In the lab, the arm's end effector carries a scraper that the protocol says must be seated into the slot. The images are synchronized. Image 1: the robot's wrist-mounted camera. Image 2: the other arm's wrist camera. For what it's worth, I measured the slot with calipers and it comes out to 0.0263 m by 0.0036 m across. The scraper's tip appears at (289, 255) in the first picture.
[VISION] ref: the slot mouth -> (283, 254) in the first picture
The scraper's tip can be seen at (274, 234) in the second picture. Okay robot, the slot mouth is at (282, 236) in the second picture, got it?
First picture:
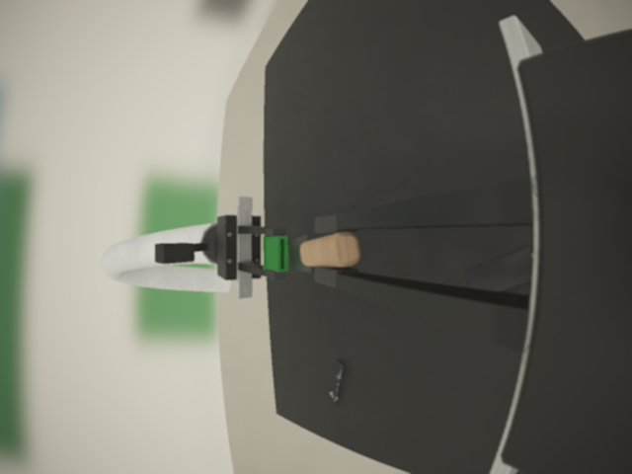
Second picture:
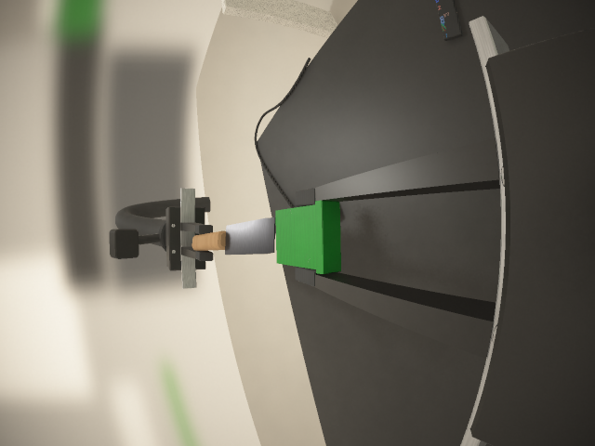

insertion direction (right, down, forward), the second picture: [0.57, -0.04, -0.82]
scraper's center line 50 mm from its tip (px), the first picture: (304, 254)
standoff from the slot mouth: 12.5 mm
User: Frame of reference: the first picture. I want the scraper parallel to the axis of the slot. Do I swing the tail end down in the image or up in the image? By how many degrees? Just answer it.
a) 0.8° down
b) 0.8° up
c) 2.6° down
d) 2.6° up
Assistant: c
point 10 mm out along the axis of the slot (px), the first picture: (286, 254)
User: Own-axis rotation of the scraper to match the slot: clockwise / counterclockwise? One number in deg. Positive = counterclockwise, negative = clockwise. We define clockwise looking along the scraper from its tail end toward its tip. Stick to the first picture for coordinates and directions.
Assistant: -6.2
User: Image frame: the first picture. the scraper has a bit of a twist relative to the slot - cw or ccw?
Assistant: ccw
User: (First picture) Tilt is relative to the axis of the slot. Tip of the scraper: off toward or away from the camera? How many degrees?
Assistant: Away, 9.4°
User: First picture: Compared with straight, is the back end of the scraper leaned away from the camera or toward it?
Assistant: Toward the camera
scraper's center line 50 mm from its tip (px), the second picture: (235, 239)
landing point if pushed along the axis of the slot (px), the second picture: (284, 234)
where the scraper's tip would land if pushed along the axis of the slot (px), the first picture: (284, 255)
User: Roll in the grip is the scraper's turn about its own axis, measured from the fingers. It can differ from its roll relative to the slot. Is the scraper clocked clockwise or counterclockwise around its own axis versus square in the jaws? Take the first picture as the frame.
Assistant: counterclockwise
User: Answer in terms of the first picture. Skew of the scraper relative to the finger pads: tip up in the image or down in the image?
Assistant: down
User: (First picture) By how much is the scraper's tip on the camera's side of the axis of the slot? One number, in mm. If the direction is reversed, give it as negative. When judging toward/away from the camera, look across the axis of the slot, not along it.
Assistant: -1.9
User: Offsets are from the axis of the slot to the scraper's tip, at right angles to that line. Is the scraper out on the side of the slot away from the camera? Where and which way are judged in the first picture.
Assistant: Yes
